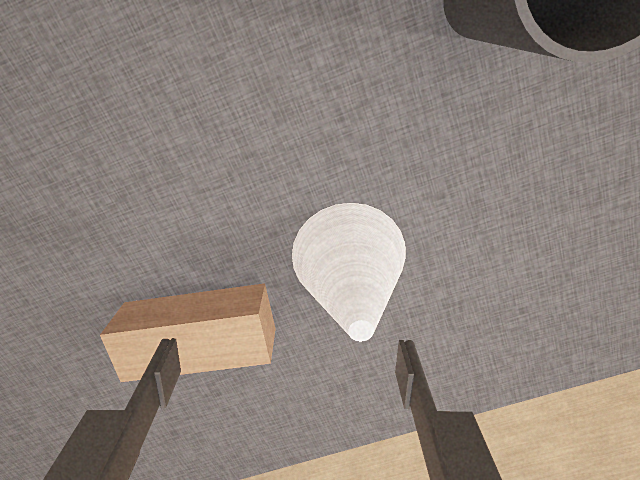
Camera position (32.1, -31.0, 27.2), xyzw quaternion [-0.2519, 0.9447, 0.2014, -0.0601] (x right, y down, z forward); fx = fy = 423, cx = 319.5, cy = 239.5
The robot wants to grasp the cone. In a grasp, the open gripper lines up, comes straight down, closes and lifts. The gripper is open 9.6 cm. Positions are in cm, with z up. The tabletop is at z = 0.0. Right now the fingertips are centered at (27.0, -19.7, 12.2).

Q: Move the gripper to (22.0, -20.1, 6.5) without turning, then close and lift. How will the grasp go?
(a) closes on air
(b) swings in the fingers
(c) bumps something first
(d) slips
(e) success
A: e

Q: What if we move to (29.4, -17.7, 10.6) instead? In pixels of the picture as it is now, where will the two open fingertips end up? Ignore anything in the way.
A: (126, 342) and (326, 343)

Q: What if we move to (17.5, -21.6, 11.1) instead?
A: (379, 388) and (570, 389)
